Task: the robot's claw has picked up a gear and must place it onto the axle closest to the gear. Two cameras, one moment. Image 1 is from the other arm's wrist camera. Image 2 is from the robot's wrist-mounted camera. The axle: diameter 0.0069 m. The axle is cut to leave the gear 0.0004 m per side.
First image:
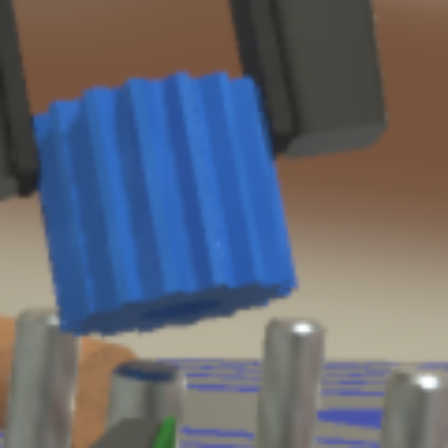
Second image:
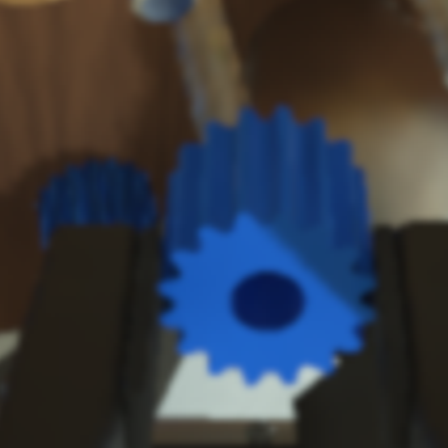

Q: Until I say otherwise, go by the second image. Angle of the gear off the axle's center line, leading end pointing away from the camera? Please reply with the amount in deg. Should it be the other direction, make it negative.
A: 21
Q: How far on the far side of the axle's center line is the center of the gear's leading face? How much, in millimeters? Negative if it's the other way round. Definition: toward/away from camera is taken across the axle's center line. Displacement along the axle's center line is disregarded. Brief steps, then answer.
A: The second image: leading end at (267, 190), axle at (236, 161)
The first image: leading end at (180, 310), axle at (149, 366)
Let g be the gap along the axis, d the offset away from the second image's camera, and s the offset to the right in the second image
s ≈ 2.4 mm
In the second image it looks 4.0 mm out along the axis: 0.8 g + 0.59 d = 4.0
In the first image it looks 5.3 mm out along the axis: 0.98 g - 0.17 d + 0.05 s = 5.3
Solving: g = 5.2 mm, d = -0.3 mm
Answer: -0.3
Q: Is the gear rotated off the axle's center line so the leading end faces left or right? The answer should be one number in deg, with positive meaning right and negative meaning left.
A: 10
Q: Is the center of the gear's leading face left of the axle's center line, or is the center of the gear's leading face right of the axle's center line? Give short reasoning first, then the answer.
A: Leading end at (267, 190), axle at (236, 161)
Gap along the axis ≈ 5.2 mm
Pushed straight on, it lands at (256, 153)
Its miss has a component of 21.6 px right
Scale that way ≈ 8.91 px/mm
Offset = 21.6 / 8.91 = 2.4 mm
Answer: Right
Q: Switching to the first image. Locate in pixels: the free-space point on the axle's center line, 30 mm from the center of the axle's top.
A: (185, 38)
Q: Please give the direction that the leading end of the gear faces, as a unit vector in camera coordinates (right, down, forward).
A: [0.20, 0.96, -0.21]
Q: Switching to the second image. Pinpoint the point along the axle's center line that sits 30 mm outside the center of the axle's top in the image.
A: (303, 394)
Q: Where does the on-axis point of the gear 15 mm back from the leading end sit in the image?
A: (267, 274)
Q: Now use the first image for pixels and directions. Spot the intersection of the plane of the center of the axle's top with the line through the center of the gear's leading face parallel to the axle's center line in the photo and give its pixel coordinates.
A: (174, 366)
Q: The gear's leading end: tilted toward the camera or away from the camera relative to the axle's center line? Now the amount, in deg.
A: Toward, 17°
